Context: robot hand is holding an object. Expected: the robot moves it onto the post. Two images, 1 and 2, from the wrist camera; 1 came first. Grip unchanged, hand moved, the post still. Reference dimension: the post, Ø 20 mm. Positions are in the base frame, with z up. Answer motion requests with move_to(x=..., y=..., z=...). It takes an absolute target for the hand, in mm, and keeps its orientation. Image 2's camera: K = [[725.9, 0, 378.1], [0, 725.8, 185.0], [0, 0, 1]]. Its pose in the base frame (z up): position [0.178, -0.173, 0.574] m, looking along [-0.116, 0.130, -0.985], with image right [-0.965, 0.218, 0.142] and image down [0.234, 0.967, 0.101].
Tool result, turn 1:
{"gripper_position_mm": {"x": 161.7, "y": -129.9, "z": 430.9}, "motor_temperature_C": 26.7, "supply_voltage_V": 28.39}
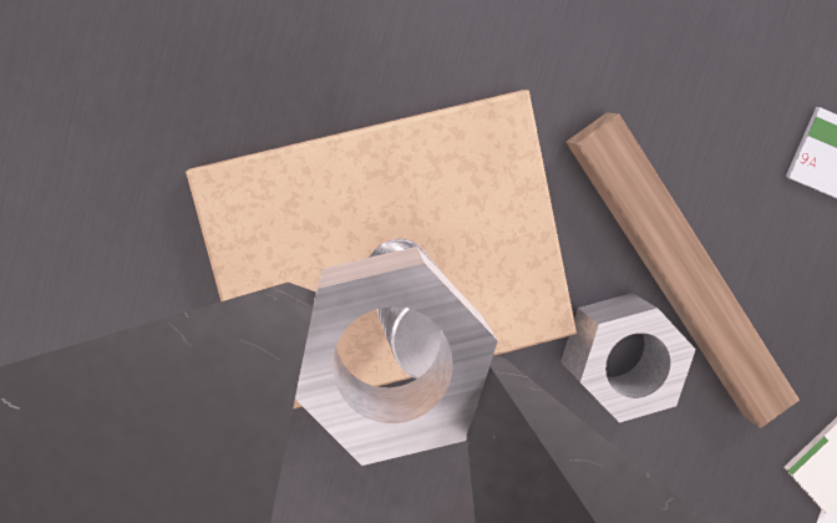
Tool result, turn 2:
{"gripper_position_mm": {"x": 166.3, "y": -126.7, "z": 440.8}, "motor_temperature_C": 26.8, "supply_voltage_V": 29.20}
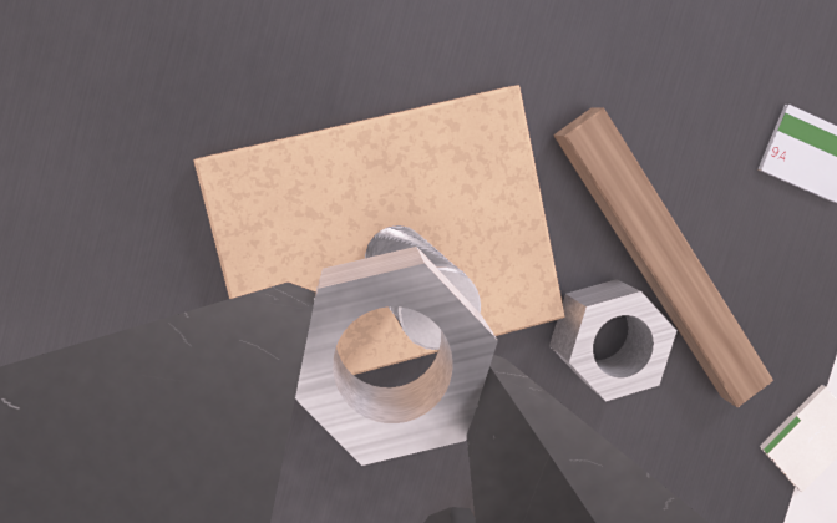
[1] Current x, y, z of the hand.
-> {"x": 166.3, "y": -126.7, "z": 440.8}
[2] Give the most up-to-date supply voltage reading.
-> 29.20 V
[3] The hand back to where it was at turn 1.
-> move_to(x=161.7, y=-129.9, z=430.9)
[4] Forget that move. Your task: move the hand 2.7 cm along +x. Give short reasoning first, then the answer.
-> Now at {"x": 166.3, "y": -126.7, "z": 440.8}
Move by {"x": 27.0, "y": 0.0, "z": 0.0}
x: 166.3 + 27.0 = 193.3
y: -126.7 + 0.0 = -126.7
z: 440.8 + 0.0 = 440.8
=> move_to(x=193.3, y=-126.7, z=440.8)
